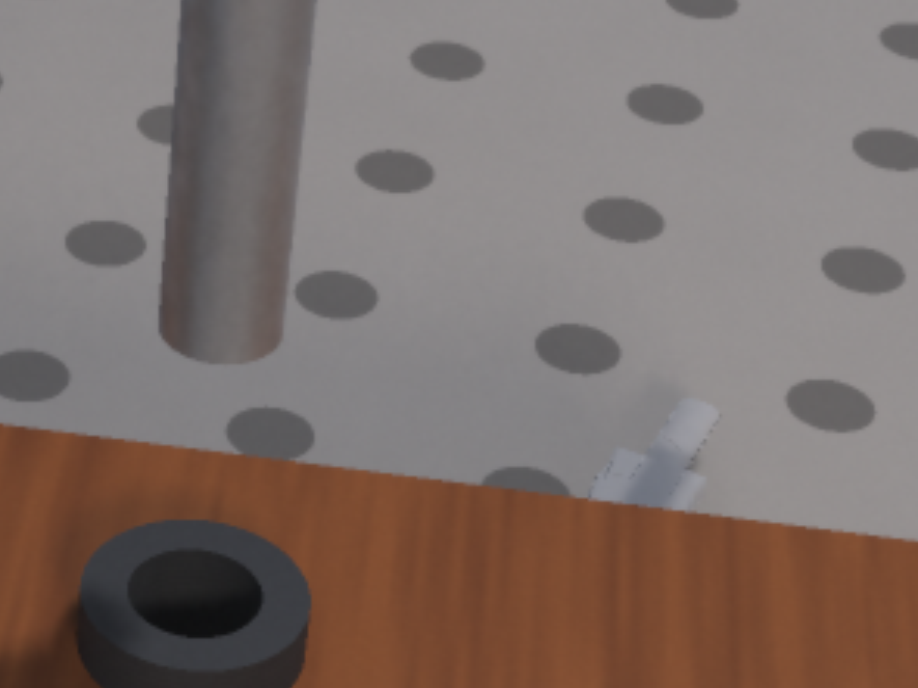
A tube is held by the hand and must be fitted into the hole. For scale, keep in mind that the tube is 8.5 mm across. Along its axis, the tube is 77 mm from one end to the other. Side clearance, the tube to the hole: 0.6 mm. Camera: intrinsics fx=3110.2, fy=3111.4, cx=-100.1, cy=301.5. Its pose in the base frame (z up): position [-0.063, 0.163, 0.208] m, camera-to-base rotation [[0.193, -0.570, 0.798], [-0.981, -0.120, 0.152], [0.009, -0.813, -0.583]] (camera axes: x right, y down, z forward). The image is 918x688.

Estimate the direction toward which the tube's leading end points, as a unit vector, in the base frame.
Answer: [0.00, 0.00, -1.00]

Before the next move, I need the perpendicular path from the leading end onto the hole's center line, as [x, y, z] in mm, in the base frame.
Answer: [0.1, 0.2, 0.0]

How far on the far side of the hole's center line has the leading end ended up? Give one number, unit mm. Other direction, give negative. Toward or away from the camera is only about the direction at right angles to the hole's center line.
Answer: -0.1

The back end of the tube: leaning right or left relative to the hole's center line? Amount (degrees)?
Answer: 0°

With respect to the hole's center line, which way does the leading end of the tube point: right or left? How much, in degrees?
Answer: 0°

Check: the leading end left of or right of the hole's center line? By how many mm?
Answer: right, 0.2 mm

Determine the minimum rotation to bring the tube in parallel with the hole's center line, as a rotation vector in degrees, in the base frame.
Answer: [0, 0, 0]

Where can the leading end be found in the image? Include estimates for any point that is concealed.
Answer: x=220, y=327

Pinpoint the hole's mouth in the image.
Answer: x=195, y=592

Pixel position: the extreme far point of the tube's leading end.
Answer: x=223, y=291

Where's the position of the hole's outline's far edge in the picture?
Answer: x=198, y=549

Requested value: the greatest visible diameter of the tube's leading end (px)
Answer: 125 px

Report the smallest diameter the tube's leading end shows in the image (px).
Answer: 73 px

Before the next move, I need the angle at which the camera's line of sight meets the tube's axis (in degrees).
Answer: 54°

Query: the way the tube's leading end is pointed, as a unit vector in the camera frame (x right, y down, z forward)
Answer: [-0.01, 0.81, 0.58]

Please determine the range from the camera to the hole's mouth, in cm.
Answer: 22.6 cm

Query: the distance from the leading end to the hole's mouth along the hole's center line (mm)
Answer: 23.8 mm

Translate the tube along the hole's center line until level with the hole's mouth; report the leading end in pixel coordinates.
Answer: x=197, y=594

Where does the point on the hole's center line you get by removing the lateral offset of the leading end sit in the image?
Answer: x=217, y=326
